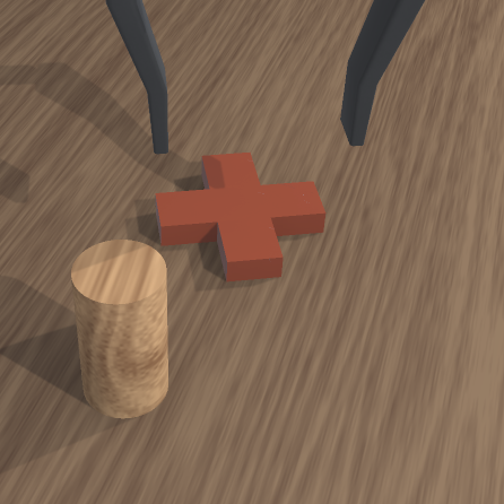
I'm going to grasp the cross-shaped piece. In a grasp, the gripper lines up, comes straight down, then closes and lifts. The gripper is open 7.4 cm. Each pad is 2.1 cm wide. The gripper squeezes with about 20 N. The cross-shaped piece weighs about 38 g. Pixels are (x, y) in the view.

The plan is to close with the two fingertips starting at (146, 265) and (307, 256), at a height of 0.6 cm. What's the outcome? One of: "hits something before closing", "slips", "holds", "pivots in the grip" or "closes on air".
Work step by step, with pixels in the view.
Way in: clear.
The fingers overlap it by 0.6 cm from their tips.
Width at the pads: 2.6 cm
Once gripped, the pads press on it head-on.
Weight: about 38 g
Center of mass: (239, 212), 3.4 cm horizontally from the middle of where it's gripped
The pads can hold that.
Answer: holds
